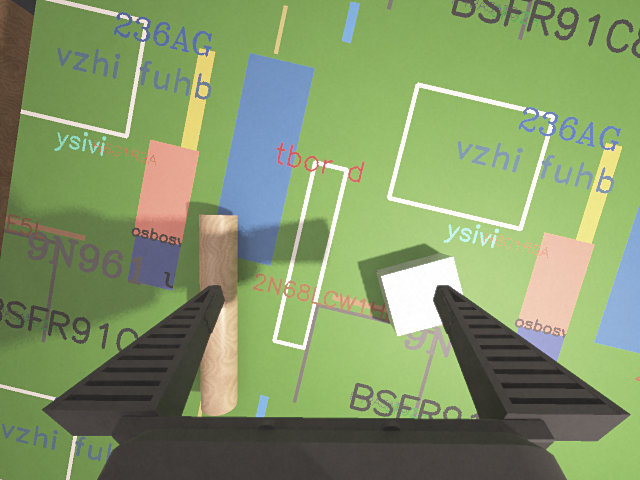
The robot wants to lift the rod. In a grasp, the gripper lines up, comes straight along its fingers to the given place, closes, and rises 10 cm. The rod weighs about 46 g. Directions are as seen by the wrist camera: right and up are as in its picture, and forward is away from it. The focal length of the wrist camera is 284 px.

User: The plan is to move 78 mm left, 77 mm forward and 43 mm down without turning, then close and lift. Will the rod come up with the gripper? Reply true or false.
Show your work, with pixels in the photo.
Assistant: Open fingertips: (155, 329) and (290, 330)
Their height above the table: 9 mm
Way in: clear.
The fingers overlap it by 22 mm from their tips.
Width at the pads: 25 mm
Once gripped, the pads press on it head-on.
Weight: about 46 g
Center of mass: (219, 312)
The pads can hold that.
Answer: true

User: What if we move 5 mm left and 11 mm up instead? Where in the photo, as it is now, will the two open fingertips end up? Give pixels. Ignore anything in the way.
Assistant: (212, 271) and (423, 270)

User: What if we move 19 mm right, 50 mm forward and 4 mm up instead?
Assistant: (277, 273) and (433, 273)
